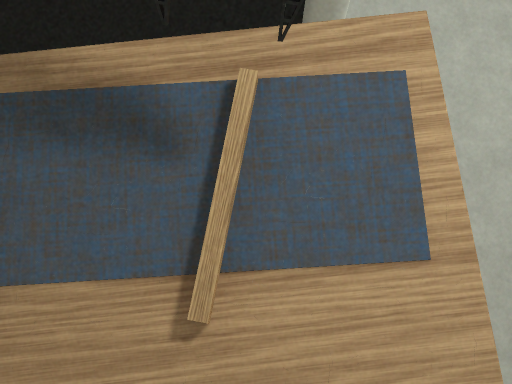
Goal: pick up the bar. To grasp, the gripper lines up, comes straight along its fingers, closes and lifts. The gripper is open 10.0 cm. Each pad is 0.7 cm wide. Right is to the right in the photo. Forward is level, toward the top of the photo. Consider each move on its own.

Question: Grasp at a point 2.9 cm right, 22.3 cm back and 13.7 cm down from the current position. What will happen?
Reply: A finger hits the bar on the way in.

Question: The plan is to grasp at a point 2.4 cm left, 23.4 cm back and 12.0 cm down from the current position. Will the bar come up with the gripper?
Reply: Yes.

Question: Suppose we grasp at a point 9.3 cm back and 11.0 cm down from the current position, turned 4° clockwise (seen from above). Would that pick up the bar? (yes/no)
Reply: no
